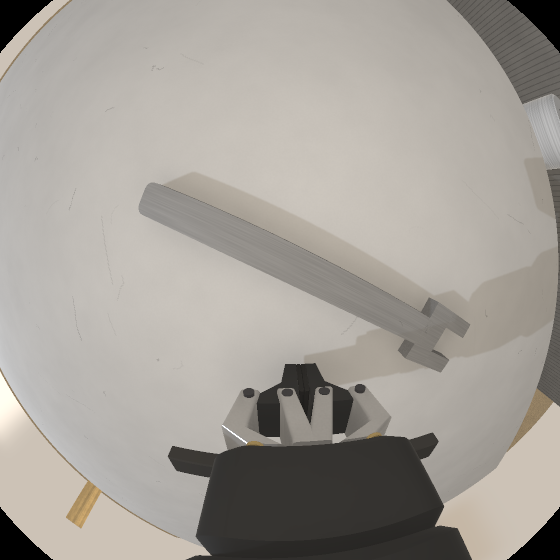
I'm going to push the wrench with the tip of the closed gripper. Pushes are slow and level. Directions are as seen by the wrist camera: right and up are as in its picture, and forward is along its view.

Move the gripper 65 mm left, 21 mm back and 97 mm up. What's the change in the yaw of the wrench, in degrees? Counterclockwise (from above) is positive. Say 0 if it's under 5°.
-12

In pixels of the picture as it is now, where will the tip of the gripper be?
(160, 181)

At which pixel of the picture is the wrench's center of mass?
(345, 290)

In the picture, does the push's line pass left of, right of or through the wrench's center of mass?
Left of it
